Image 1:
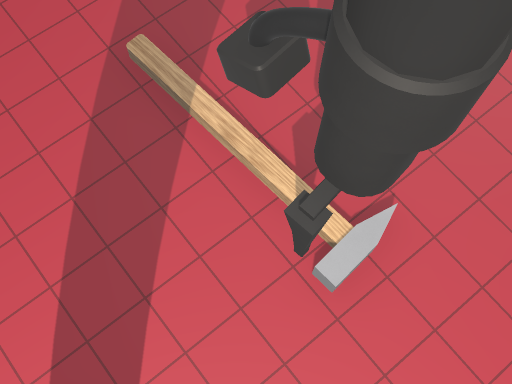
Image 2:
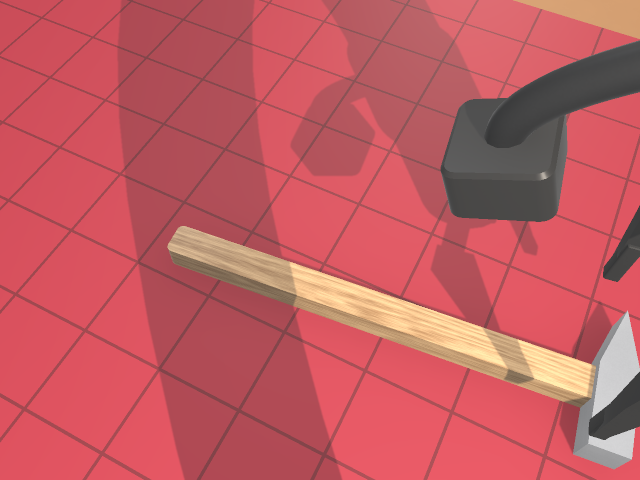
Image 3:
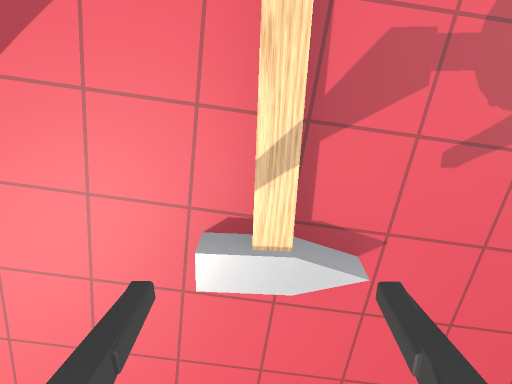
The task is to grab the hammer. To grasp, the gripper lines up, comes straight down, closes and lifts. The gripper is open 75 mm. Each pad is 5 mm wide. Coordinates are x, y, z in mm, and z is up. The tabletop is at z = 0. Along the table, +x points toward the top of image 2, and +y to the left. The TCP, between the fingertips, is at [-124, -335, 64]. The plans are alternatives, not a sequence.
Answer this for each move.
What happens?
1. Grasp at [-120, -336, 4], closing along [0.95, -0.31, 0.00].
It's held firmly, and lifts cleanly.
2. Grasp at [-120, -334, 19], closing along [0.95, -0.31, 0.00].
The fingers miss it, and close on air.
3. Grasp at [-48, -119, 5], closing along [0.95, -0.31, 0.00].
It swings in the fingers, since they grip too far from its center of mass.
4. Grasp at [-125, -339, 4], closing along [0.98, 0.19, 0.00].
A finger hits the hammer on the way in.
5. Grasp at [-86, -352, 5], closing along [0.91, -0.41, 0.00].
A finger hits the hammer on the way in.
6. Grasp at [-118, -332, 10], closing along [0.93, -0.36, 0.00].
It's held firmly, and lifts cleanly.
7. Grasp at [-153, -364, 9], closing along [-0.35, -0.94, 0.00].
It's held firmly, and lifts cleanly.
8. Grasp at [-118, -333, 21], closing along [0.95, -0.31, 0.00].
The fingers miss it, and close on air.
